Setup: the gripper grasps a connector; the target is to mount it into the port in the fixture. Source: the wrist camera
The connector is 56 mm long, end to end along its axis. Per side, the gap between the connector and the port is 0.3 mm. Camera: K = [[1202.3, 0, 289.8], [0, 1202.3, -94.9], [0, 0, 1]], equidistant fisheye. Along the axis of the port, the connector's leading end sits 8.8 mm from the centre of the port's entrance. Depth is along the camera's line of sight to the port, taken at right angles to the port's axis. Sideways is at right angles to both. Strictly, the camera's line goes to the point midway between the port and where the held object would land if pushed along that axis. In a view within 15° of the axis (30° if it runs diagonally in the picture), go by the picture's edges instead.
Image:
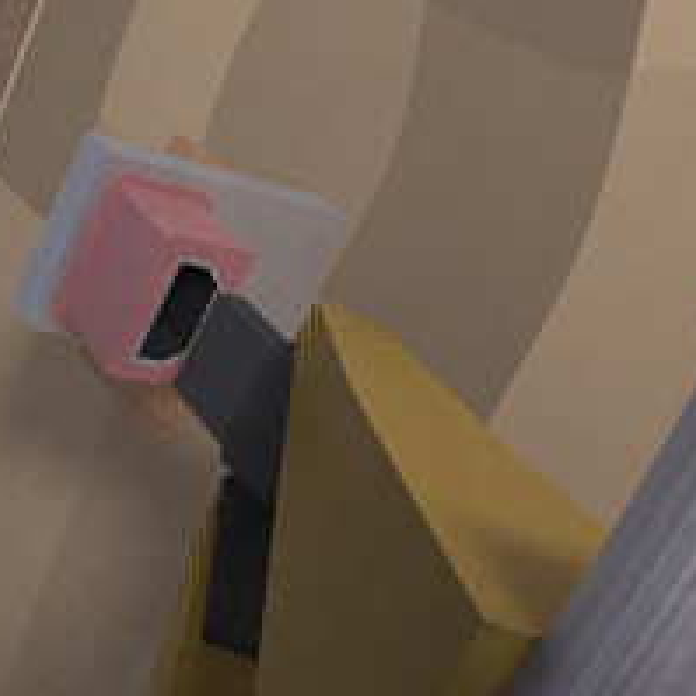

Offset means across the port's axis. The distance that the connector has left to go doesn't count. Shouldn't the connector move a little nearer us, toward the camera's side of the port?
Yes
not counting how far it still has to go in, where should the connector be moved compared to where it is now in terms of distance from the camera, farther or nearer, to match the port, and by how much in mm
nearer, 1.3 mm
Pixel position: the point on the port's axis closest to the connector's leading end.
(205, 342)
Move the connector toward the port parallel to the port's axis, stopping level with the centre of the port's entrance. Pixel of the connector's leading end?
(189, 314)
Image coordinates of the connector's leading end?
(215, 342)
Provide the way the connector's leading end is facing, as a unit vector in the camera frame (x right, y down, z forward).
[-0.52, -0.25, 0.82]
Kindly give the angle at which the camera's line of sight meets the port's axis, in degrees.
43 degrees
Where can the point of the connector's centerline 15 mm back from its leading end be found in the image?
(262, 394)
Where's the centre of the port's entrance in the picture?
(180, 314)
